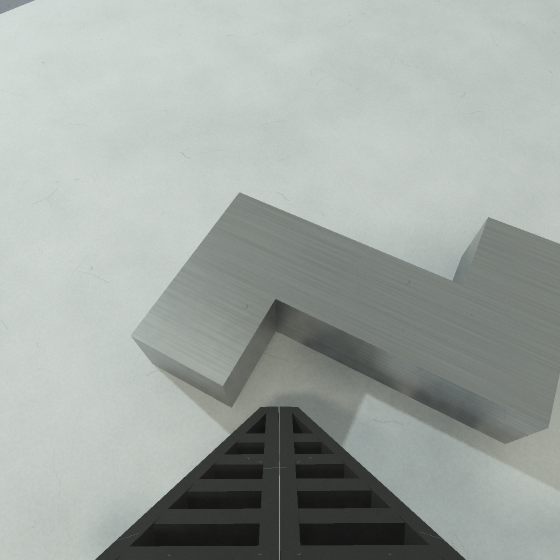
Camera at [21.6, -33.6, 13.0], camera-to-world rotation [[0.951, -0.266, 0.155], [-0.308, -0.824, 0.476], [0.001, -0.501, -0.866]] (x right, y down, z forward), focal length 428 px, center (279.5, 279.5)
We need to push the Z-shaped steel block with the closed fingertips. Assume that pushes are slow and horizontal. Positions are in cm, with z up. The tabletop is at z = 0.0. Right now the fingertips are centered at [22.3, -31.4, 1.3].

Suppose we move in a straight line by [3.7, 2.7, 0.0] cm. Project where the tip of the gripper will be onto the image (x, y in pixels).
[367, 299]

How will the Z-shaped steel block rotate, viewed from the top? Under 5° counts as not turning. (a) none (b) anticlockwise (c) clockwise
a

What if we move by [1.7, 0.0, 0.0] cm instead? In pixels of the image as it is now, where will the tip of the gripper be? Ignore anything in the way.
[338, 407]
